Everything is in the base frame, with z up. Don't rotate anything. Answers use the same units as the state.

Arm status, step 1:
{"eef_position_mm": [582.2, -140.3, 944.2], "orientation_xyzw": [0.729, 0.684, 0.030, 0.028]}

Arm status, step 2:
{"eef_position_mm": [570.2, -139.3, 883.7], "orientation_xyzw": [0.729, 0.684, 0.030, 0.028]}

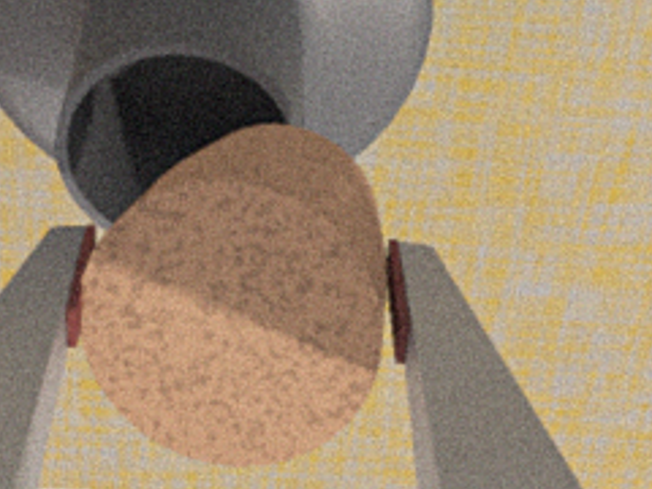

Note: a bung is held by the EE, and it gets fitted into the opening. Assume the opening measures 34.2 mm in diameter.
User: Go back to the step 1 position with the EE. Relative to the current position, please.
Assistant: [12.0, -1.0, 60.5]
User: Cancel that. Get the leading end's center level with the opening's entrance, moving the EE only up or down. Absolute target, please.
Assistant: [570.2, -139.3, 867.2]
